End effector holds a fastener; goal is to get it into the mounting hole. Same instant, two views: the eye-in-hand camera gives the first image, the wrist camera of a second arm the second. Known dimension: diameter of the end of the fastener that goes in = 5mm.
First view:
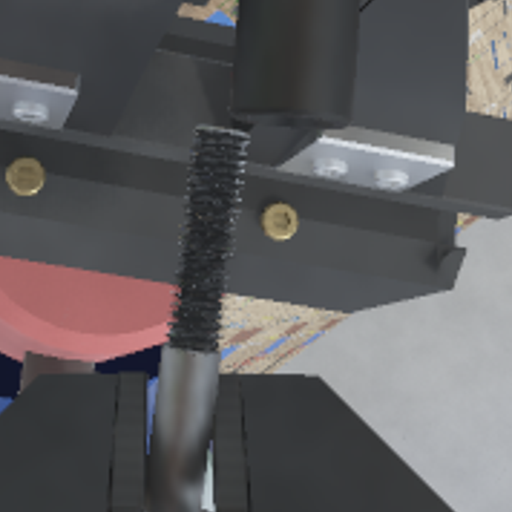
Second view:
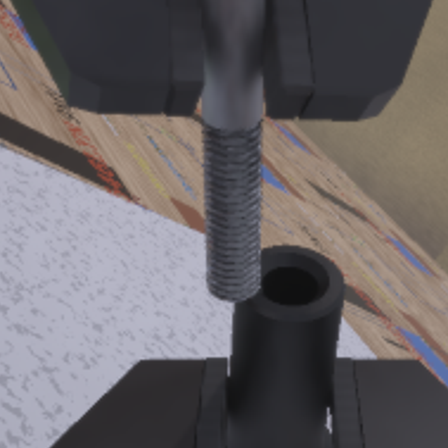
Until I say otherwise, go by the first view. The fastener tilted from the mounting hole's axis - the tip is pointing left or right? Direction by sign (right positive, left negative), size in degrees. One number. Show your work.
Tip at (221, 129)
20 mm back along its center line: (188, 373)
If it were straight, that would be at (201, 375)
The difference has a component of 12.7 px left
At about 12.37 px/mm, that's 12.7 / 12.37 = 1.0 mm
Its rear end leans asin(1.0 / 20) = 3° that way, so its tip points right
Answer: 3
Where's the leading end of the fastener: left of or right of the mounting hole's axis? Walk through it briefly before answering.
Tip at (221, 129), mounting hole at (290, 121)
Gap along the axis ≈ 1.0 mm
Pushed straight in, it lands at (222, 117)
Its miss has a component of 67.7 px left
Scale that way ≈ 11.93 px/mm
Offset = 67.7 / 11.93 = 5.7 mm
Answer: left
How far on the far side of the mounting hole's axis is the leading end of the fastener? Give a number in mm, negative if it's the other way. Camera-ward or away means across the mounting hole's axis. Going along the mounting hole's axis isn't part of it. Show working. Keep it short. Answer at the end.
The first view: tip at (221, 129), mounting hole at (290, 121)
The second view: tip at (233, 284), mounting hole at (290, 278)
Let g be the gap along the axis, d the offset away from the first view's camera, and s the offset to the right in the first view
s ≈ -5.7 mm
In the first view it looks 1.1 mm out along the axis: 0.99 g + 0.13 d = 1.1
In the second view it looks -1.0 mm out along the axis: 0.75 g - 0.63 d + 0.22 s = -1.0
Solving: g = 1.0 mm, d = 0.8 mm
Answer: 0.8
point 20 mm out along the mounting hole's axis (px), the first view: (273, 370)
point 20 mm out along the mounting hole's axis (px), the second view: (309, 91)
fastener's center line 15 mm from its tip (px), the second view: (232, 145)
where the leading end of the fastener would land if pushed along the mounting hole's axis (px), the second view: (233, 292)
